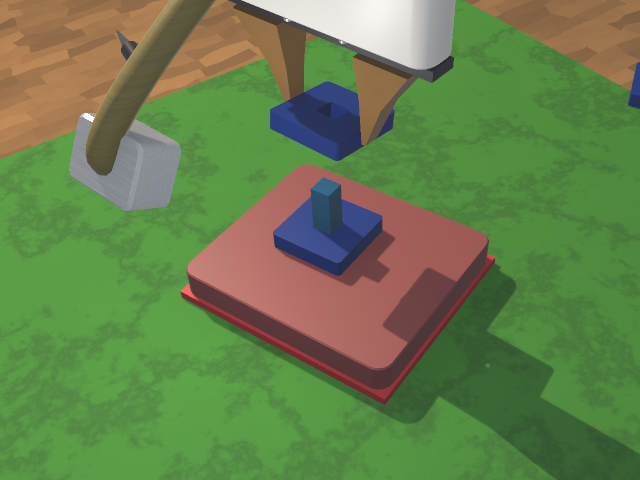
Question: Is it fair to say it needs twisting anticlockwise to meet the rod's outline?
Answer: Yes
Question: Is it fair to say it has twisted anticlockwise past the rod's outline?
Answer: No
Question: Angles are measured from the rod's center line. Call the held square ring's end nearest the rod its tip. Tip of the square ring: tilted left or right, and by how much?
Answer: Left by 5°
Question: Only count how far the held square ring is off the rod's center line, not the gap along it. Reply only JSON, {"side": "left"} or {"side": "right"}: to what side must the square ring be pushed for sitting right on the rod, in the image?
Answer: {"side": "left"}
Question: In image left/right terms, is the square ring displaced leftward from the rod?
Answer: No
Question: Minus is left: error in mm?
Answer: 4.9 mm
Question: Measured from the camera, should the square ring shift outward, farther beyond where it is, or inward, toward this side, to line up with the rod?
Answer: Outward
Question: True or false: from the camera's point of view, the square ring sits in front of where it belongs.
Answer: True
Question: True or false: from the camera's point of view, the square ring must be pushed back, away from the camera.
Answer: True
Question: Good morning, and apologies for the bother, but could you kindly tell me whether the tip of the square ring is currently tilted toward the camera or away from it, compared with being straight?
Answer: Toward
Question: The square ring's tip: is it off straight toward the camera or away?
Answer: Toward, by 5°.
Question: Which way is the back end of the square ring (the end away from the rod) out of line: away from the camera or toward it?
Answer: Away from the camera
